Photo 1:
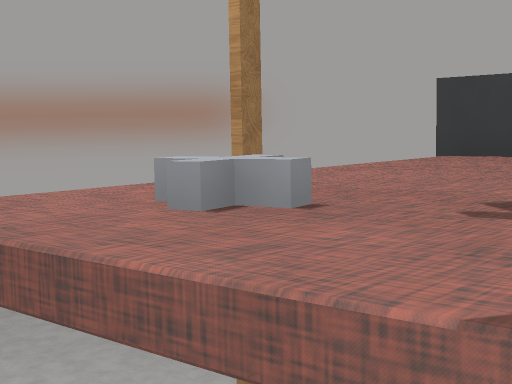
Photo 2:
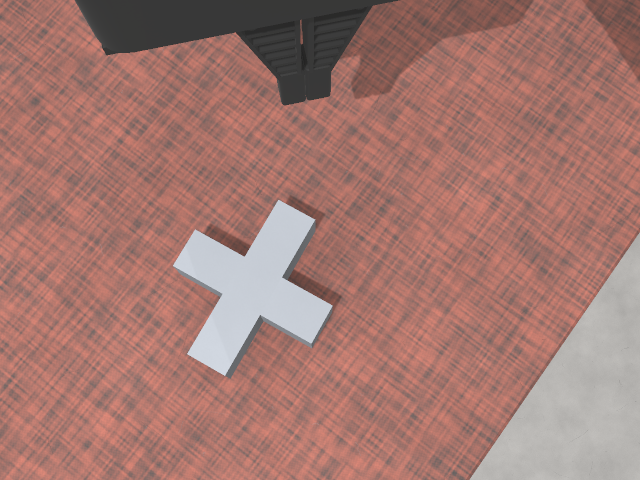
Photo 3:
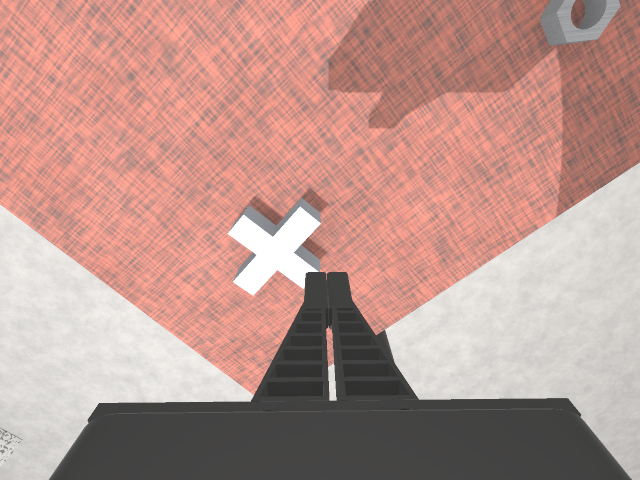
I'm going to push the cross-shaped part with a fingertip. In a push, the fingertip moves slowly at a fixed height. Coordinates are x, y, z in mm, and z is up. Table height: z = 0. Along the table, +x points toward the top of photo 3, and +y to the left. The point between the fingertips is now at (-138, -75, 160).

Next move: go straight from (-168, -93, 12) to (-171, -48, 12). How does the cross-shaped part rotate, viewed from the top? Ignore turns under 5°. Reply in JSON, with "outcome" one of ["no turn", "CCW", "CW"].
{"outcome": "CCW"}
